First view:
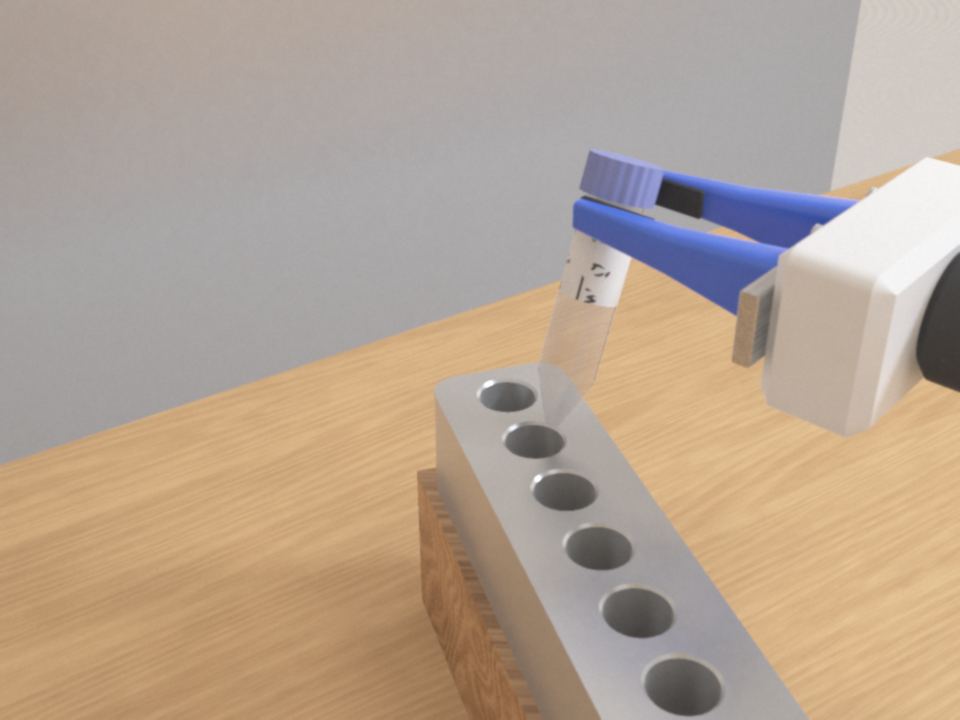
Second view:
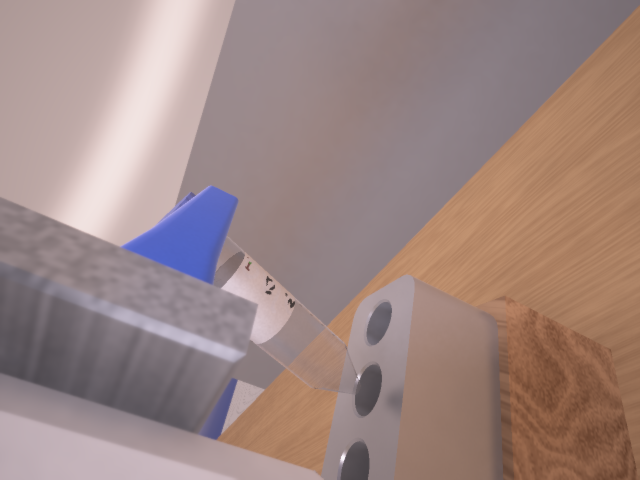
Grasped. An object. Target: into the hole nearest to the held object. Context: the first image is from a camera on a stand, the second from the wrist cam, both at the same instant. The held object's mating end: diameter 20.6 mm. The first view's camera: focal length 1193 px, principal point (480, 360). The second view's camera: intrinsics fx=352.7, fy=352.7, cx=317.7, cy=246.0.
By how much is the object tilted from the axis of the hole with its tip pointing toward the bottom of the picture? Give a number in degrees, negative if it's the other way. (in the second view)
+15
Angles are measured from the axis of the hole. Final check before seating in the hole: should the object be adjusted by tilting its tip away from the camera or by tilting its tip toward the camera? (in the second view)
It should be adjusted by tilting its tip 15° toward the camera.
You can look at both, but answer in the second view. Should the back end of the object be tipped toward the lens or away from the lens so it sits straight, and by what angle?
Away from the lens, 15°
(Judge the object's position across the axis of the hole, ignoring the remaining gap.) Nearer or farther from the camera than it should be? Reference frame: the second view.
nearer
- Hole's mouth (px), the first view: (534, 439)
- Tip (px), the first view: (552, 423)
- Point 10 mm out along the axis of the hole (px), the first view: (534, 416)
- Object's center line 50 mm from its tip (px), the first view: (590, 288)
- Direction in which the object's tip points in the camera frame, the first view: [-0.24, 0.93, 0.27]
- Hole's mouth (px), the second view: (366, 388)
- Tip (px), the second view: (355, 388)
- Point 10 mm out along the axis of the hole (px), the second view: (345, 380)
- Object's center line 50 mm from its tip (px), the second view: (267, 313)
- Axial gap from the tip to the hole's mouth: 8 mm
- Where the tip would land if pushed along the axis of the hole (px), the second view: (372, 394)
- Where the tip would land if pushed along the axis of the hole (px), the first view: (551, 441)
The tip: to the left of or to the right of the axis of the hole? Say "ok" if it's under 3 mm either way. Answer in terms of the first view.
Right
